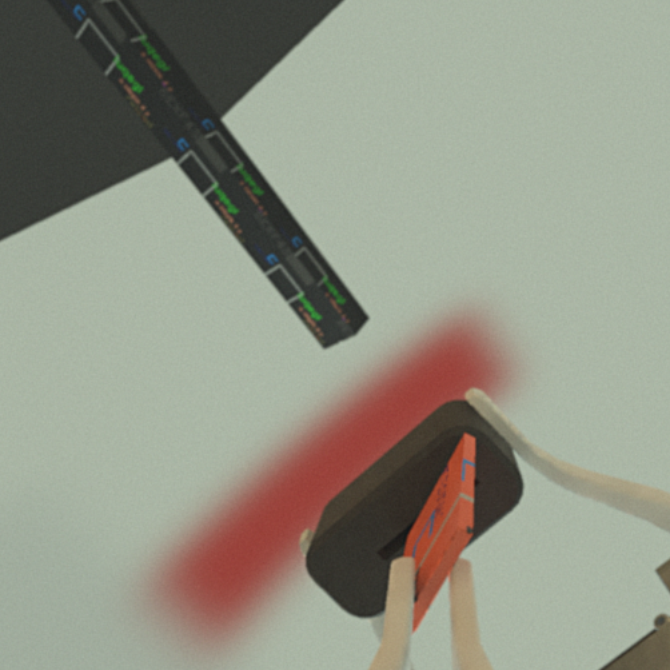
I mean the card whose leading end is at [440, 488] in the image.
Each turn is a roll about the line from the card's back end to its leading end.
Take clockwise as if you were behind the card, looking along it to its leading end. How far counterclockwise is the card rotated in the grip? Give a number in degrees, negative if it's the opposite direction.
-26
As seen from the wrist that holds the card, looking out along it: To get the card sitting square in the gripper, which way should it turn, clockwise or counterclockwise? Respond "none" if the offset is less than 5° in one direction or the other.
counterclockwise
